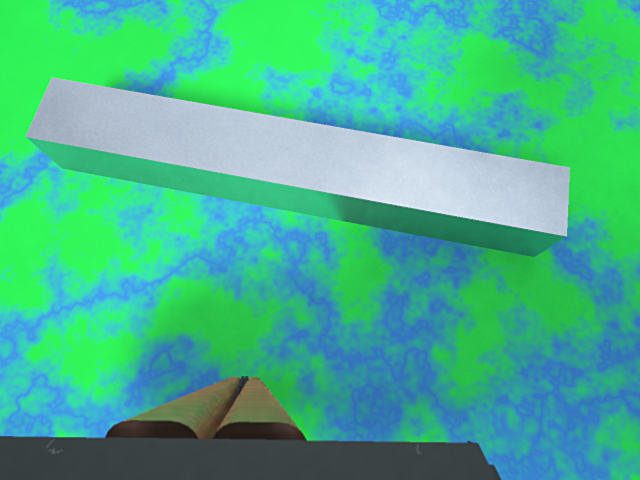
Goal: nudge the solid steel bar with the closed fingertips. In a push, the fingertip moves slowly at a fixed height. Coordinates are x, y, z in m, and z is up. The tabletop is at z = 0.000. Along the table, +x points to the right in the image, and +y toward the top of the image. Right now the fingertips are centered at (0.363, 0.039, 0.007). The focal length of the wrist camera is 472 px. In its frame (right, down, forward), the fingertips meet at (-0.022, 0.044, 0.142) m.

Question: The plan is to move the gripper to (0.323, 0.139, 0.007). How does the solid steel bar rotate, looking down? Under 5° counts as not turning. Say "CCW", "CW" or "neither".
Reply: CW

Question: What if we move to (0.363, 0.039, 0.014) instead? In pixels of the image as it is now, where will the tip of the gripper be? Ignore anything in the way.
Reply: (241, 385)

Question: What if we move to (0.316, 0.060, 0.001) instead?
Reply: (106, 321)

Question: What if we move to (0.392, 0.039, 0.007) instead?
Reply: (341, 385)

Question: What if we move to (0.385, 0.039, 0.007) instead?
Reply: (318, 385)

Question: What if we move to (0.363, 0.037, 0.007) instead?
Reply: (244, 394)
